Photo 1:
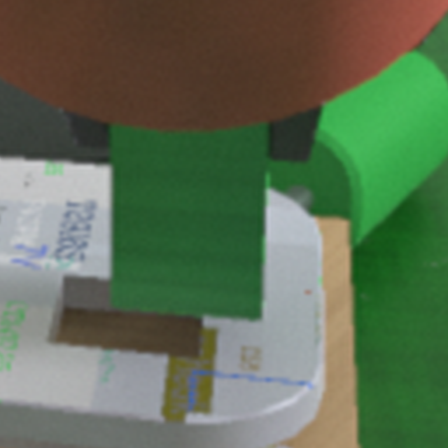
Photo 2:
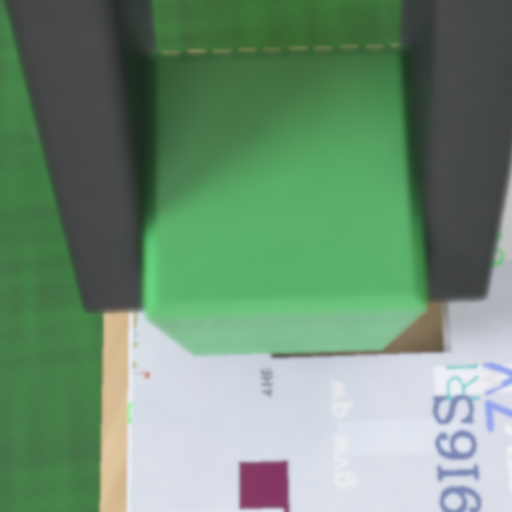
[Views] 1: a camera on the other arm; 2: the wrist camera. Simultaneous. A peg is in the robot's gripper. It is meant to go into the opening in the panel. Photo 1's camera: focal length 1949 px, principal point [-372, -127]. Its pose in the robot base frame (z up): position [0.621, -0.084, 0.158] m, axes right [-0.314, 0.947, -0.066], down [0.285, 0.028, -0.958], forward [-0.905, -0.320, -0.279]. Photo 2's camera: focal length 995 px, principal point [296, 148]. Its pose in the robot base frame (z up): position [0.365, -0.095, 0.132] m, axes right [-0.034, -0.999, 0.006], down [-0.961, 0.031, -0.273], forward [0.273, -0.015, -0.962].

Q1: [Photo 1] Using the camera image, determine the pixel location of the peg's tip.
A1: [189, 283]
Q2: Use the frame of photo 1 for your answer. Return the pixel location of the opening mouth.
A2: [128, 314]
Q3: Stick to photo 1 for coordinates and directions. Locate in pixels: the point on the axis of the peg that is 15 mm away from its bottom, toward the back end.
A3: [190, 178]
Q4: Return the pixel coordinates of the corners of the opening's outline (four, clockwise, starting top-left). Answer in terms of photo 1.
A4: [62, 274], [206, 287], [199, 359], [46, 343]
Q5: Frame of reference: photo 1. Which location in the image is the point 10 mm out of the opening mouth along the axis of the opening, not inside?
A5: [128, 246]
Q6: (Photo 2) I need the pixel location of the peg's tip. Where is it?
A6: [285, 261]
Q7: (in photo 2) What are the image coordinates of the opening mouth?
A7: [356, 265]
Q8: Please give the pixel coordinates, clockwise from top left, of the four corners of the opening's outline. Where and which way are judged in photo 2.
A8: [266, 182], [438, 177], [451, 352], [270, 358]
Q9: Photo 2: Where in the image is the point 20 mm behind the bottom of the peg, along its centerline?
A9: [283, 221]
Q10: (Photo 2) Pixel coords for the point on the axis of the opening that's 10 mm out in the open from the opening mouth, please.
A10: [363, 249]
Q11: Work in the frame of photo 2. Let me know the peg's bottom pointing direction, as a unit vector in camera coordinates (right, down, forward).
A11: [-0.01, 0.27, 0.96]
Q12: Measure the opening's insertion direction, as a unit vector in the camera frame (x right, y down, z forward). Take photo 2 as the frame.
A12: [-0.01, 0.27, 0.96]
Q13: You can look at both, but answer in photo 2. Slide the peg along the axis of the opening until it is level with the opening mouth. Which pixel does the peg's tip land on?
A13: [285, 269]
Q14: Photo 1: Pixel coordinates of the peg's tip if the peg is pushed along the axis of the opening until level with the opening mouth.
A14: [188, 320]
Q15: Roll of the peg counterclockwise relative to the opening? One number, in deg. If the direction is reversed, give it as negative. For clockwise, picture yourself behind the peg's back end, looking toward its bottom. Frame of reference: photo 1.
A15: 0
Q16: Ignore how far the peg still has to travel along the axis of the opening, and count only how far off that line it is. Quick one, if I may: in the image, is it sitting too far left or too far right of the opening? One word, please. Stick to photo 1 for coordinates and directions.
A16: right
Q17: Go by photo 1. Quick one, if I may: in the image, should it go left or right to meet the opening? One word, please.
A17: left
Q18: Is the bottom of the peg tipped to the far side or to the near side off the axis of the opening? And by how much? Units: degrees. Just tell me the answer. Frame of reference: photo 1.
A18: 0°
